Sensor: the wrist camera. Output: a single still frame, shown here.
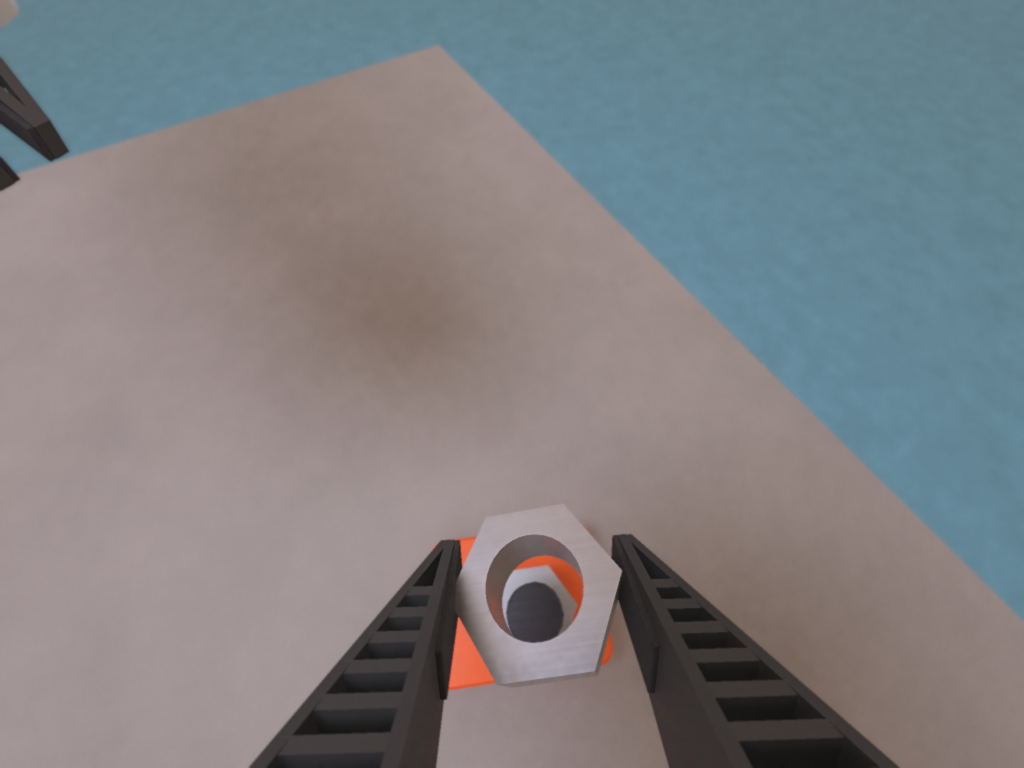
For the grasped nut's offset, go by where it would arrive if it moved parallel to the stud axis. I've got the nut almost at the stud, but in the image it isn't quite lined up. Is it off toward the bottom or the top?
top
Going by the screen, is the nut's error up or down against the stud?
The error is up on the screen.
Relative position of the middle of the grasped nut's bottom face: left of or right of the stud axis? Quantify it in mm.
Right, 0.6 mm
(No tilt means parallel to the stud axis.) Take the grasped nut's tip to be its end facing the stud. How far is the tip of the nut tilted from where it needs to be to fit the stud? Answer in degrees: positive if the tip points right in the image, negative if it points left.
+10°
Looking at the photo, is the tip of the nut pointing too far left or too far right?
It's pointing too far right.
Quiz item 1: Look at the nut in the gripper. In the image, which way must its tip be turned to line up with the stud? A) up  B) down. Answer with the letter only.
A
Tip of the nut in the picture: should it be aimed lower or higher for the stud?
higher
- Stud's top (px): [535, 613]
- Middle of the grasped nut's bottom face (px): [544, 600]
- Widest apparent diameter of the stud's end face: 61 px
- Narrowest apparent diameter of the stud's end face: 53 px
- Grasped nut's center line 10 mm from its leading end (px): [536, 589]
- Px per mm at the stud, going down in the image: 4.2
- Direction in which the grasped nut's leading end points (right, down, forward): [0.19, 0.60, 0.78]
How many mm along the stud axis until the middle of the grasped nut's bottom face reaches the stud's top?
Unclear from nearly end-on: about 31 to 45 mm. A look from the side would help.
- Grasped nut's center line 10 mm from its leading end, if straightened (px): [547, 600]
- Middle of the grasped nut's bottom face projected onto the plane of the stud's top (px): [536, 600]
